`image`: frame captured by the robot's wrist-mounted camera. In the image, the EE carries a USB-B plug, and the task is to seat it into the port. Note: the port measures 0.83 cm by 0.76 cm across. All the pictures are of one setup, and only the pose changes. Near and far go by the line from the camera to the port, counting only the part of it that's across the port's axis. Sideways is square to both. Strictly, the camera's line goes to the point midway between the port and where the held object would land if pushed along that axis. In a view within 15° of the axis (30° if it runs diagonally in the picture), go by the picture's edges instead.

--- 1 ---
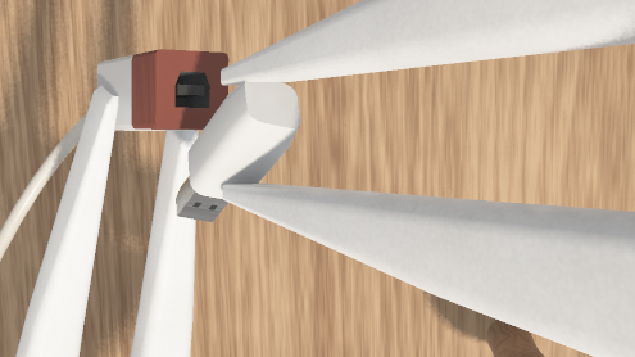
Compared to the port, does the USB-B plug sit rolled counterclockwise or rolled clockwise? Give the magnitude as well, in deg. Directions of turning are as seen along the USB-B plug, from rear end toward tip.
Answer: clockwise, 12°
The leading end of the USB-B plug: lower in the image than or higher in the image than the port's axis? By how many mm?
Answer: lower, 24.3 mm
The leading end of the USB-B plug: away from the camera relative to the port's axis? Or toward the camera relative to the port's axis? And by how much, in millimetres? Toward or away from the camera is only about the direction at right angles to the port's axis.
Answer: toward, 1.4 mm
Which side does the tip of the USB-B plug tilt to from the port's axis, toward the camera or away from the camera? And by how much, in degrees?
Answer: toward, 1°

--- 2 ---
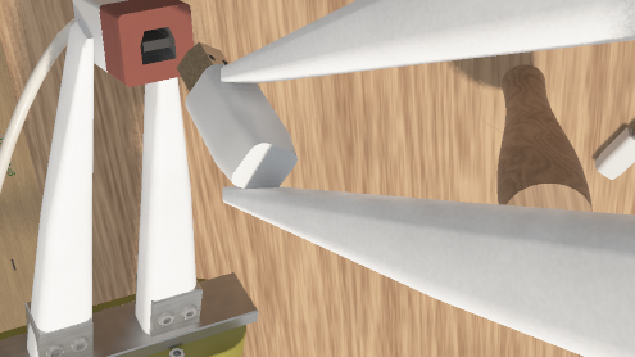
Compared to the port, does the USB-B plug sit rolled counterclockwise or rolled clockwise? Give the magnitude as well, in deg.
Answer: clockwise, 31°
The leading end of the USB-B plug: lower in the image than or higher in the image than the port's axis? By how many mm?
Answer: higher, 1.7 mm
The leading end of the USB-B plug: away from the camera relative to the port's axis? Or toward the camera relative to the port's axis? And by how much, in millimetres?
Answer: away, 2.0 mm

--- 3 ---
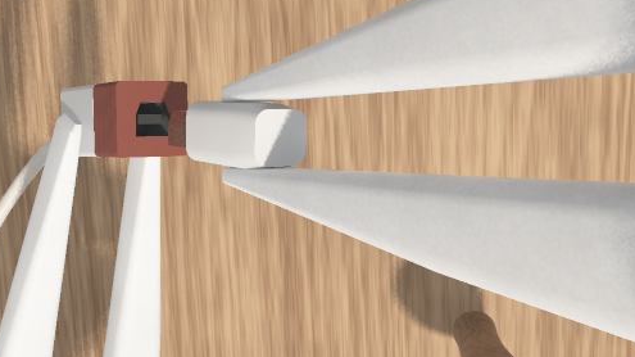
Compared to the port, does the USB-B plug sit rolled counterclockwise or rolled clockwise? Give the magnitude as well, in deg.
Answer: 0°
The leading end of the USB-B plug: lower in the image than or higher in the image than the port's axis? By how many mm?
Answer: lower, 2.1 mm
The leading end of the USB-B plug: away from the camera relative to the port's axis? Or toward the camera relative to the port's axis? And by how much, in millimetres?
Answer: away, 3.1 mm
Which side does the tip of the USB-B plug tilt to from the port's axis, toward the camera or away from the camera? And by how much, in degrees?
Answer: 0°

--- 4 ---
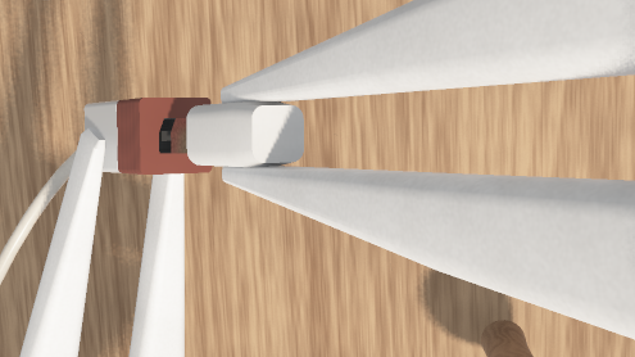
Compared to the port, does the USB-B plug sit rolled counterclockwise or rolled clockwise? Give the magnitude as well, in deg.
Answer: 0°
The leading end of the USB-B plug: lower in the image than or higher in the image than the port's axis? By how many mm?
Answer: 0.0 mm
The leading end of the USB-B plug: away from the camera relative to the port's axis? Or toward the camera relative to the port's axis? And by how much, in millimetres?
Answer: 0.0 mm
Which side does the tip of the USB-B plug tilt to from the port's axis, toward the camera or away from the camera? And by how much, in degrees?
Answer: 0°

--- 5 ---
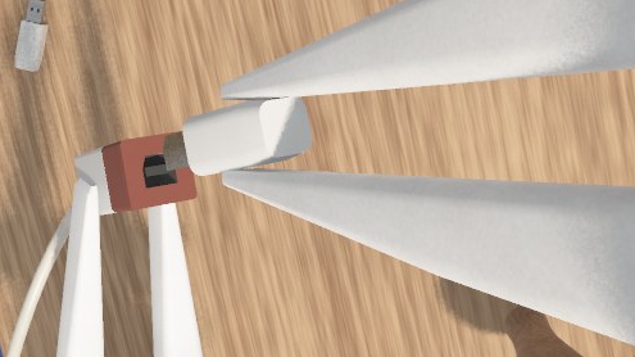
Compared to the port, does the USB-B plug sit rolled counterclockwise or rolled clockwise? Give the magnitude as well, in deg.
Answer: counterclockwise, 1°
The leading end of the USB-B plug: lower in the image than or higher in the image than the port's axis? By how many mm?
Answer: higher, 2.9 mm
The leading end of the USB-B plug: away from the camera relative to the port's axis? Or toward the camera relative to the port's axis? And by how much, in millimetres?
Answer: toward, 5.1 mm
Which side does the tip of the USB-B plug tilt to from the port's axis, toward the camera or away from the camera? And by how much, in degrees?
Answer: toward, 7°

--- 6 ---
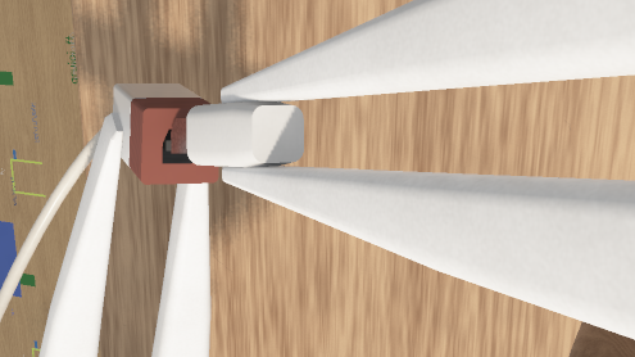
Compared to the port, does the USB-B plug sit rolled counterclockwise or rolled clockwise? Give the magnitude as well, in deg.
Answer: clockwise, 1°
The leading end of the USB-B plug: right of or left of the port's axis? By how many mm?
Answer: right, 1.0 mm
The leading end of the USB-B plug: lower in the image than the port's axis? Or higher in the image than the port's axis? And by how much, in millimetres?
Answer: higher, 2.6 mm
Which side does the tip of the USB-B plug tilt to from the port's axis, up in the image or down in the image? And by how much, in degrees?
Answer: down, 11°

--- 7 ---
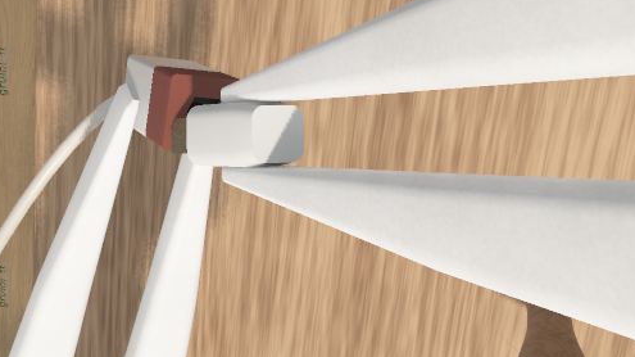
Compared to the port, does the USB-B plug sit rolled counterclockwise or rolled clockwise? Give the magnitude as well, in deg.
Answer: counterclockwise, 4°
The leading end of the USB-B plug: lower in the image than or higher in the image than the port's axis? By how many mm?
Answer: lower, 5.5 mm
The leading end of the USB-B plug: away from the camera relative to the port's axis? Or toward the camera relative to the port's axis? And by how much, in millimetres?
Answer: toward, 1.8 mm
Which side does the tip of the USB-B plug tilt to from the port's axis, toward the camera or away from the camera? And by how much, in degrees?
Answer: toward, 1°
